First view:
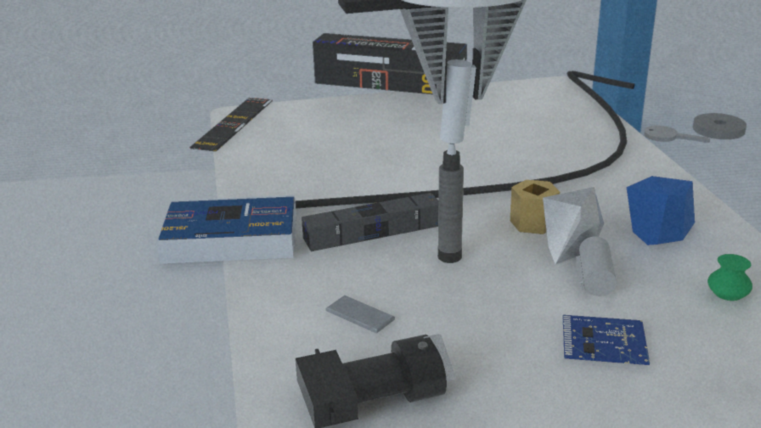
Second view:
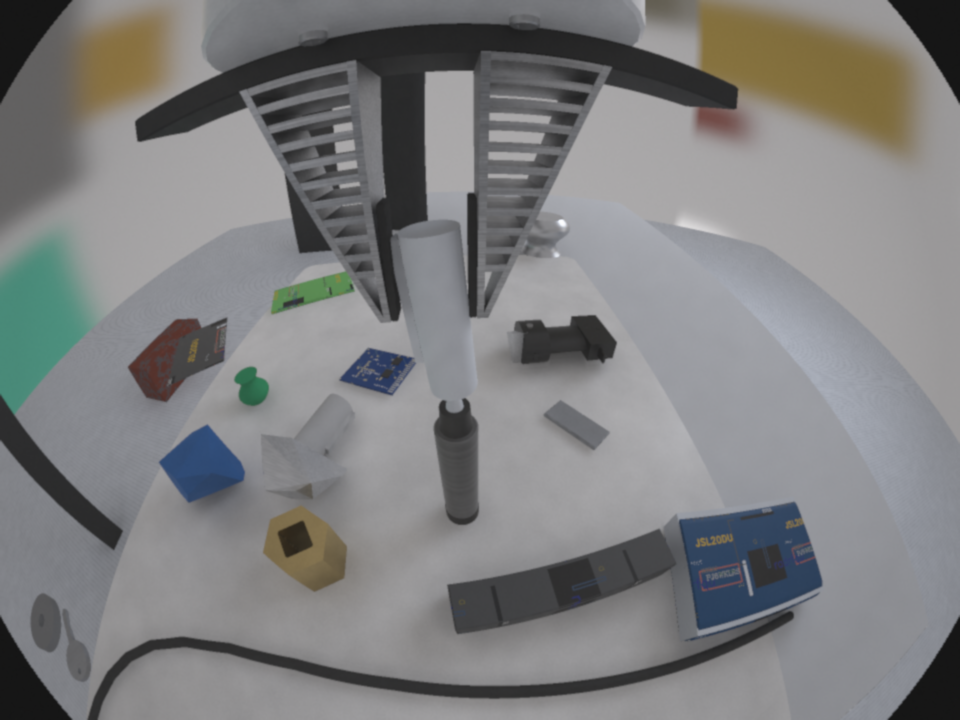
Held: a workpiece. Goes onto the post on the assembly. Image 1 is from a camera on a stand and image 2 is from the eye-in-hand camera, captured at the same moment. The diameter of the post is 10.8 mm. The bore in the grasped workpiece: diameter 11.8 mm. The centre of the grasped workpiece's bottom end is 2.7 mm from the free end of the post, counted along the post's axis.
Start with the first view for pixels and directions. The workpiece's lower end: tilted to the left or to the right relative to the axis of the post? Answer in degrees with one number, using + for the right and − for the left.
-5
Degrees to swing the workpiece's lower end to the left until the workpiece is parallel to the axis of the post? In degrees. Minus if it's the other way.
-5
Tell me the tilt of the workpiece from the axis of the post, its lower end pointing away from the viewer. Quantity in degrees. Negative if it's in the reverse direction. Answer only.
-1
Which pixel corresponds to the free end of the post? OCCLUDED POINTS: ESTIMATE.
[451, 143]
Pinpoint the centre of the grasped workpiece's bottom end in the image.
[451, 139]
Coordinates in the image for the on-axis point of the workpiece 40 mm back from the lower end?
[458, 72]
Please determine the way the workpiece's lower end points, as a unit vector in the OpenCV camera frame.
[-0.06, 0.89, 0.45]
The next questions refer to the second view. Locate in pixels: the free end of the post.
[453, 391]
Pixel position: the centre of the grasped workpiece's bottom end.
[453, 384]
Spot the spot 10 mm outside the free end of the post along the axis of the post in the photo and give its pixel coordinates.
[451, 365]
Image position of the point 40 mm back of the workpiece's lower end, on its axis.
[432, 251]
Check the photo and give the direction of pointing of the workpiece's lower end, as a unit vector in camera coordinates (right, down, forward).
[0.08, 0.78, 0.62]
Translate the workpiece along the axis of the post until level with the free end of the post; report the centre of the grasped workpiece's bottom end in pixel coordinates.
[454, 391]
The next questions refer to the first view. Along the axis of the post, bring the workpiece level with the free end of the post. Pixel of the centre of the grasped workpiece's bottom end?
[451, 143]
